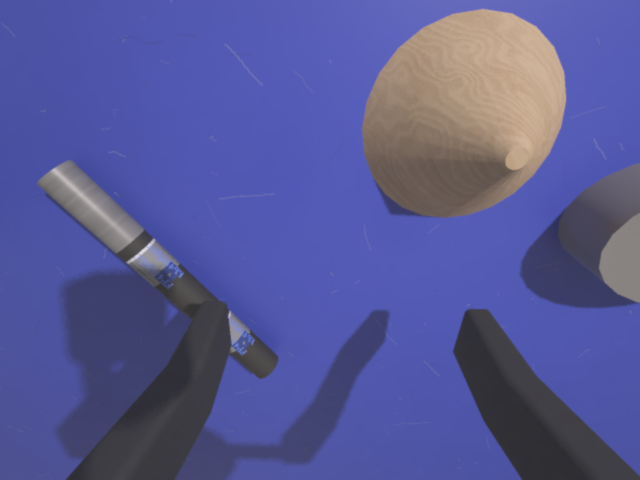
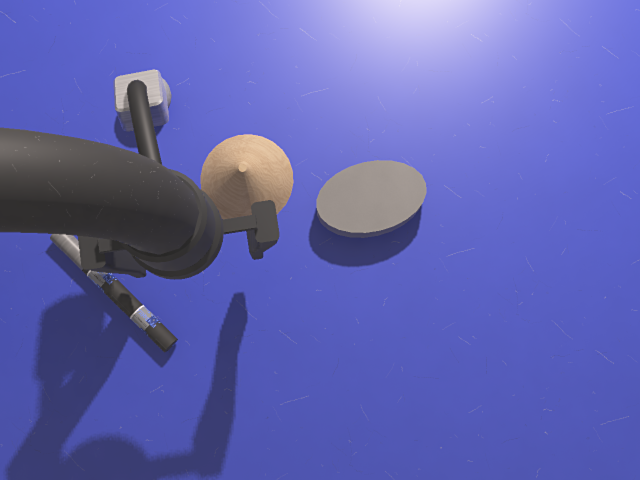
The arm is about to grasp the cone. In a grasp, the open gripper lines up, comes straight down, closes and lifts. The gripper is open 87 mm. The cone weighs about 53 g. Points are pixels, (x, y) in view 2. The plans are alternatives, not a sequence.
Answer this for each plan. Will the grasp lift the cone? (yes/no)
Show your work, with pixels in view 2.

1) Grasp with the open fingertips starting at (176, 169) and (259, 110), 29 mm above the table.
Way in: clear.
Between the pads: nothing. They close 7 mm to the side of it.
Answer: no

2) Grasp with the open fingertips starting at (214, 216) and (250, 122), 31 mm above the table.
Way in: clear.
The fingers overlap it by 16 mm from their tips.
They meet a corner or a slope.
That's too steep for friction to hold.
Answer: no
